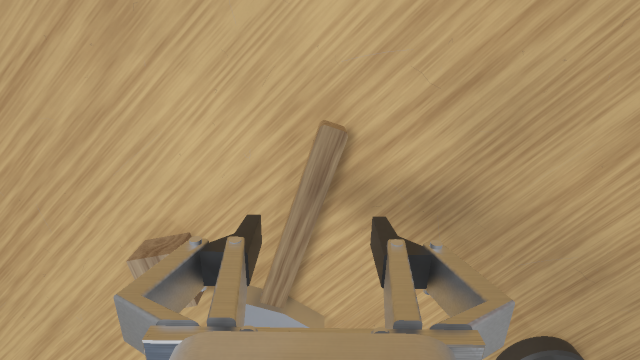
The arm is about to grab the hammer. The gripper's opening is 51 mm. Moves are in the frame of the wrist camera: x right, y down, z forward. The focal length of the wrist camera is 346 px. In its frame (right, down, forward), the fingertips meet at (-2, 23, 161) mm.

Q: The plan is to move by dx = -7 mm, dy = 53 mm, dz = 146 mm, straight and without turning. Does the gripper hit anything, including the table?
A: Yes

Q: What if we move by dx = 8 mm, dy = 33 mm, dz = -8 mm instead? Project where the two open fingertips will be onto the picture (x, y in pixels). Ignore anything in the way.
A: (276, 306) and (391, 307)

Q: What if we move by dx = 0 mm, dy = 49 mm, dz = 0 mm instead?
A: (261, 335) and (371, 336)

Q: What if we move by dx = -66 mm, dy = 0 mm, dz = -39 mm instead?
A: (54, 245) and (200, 247)

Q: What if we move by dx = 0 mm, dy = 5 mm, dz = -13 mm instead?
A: (256, 246) and (375, 248)

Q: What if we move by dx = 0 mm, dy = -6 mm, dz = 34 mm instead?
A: (271, 209) and (362, 210)

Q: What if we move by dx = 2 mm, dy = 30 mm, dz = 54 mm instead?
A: (278, 265) and (361, 267)

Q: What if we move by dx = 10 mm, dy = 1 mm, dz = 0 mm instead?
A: (283, 232) and (392, 234)

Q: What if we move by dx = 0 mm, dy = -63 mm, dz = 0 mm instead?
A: (262, 93) and (372, 96)
